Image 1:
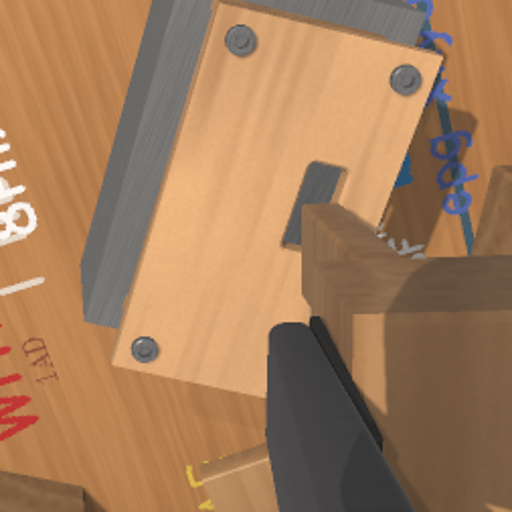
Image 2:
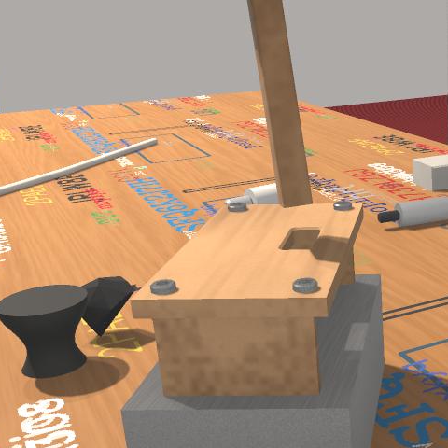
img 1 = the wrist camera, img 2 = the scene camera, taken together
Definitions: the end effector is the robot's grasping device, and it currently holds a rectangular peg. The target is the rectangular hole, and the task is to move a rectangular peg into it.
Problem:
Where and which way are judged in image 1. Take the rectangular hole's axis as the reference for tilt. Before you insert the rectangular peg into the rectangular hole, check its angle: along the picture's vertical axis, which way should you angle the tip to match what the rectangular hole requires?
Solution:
Up

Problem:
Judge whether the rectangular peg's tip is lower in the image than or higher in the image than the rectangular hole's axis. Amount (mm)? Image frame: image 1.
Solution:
3.9 mm lower

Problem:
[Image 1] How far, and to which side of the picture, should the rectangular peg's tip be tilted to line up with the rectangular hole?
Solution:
4° to the left

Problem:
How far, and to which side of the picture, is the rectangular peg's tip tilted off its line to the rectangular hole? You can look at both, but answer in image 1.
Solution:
4° to the right

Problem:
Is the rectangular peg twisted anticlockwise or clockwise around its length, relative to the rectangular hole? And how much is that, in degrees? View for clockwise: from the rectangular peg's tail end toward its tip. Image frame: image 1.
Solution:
17° anticlockwise

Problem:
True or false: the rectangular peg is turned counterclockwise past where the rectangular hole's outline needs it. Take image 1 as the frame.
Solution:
True

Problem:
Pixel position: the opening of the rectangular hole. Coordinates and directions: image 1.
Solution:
(315, 210)

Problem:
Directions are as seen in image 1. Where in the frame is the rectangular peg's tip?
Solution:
(321, 251)

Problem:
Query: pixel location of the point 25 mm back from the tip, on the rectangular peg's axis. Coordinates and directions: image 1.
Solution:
(350, 284)

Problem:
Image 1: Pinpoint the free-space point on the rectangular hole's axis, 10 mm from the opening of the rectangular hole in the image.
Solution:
(328, 230)

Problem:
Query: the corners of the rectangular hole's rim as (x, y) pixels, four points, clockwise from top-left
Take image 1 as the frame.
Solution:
(311, 162), (350, 171), (318, 257), (281, 249)

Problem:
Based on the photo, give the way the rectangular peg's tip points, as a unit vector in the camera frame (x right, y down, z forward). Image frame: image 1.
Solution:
[0.09, -0.19, 0.98]

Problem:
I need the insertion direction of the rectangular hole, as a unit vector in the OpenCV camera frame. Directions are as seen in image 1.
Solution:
[0.02, -0.37, 0.93]

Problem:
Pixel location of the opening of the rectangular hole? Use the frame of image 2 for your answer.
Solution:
(301, 237)

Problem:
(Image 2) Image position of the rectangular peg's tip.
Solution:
(295, 203)

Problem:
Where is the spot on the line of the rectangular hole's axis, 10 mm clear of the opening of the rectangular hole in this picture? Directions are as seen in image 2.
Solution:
(298, 201)

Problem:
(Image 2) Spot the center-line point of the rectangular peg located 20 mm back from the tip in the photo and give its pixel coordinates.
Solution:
(283, 126)

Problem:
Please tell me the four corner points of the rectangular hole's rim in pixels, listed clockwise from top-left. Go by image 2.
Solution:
(293, 227), (321, 227), (310, 248), (279, 249)

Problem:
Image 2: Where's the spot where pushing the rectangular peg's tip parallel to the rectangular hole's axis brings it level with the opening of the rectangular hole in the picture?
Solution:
(298, 242)

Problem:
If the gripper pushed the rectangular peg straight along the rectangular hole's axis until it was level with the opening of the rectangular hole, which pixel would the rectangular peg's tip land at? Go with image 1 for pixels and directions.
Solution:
(308, 229)
